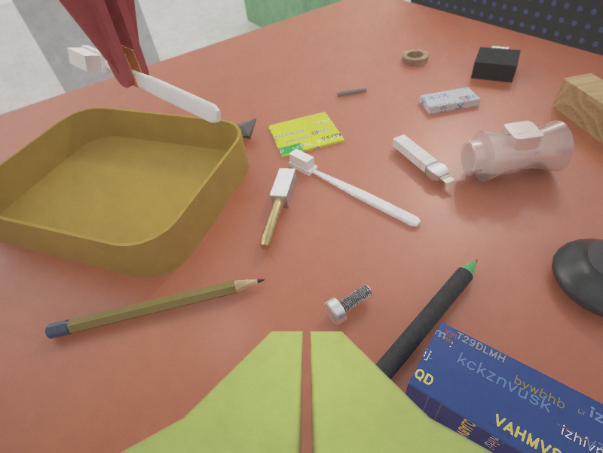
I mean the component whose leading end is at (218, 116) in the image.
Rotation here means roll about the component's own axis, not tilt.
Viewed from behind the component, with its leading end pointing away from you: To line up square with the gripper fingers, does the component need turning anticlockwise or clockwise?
Clockwise

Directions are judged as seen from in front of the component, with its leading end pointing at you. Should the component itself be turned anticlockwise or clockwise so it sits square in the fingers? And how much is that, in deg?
Anticlockwise, 19°

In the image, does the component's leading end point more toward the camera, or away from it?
Toward
